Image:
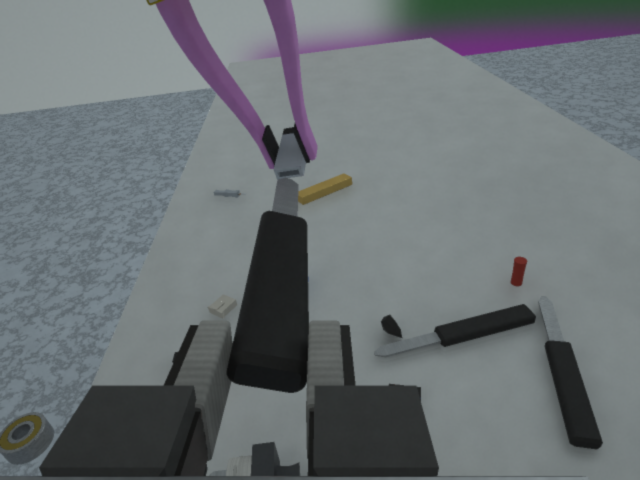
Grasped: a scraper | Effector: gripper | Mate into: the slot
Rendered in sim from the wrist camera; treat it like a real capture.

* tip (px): (288, 179)
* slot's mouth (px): (288, 173)
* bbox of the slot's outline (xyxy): [277, 169, 299, 177]
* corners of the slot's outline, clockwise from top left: (277, 172), (298, 169), (299, 174), (279, 177)
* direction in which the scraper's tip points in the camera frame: [-0.03, -0.44, 0.90]
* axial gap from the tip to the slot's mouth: 7 mm
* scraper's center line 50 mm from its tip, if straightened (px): (274, 246)
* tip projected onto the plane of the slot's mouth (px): (289, 171)
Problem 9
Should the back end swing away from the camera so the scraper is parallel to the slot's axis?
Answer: yes
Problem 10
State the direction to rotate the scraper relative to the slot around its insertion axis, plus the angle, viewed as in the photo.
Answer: counterclockwise, 27°
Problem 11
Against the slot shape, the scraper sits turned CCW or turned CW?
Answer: CW
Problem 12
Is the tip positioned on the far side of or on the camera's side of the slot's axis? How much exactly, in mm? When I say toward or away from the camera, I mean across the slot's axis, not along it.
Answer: camera's side, 1 mm
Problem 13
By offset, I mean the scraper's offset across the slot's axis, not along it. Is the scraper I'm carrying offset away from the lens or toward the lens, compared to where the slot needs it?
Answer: It's offset toward the lens.
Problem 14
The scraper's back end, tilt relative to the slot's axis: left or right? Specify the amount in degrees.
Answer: right, 2°
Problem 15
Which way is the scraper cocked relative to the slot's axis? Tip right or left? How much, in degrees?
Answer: left, 2°
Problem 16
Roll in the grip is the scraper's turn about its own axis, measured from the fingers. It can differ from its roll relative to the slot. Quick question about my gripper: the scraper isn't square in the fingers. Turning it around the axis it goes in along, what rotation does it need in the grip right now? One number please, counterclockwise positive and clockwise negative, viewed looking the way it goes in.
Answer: 14°
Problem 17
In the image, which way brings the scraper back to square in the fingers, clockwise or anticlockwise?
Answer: anticlockwise
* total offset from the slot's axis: 2 mm
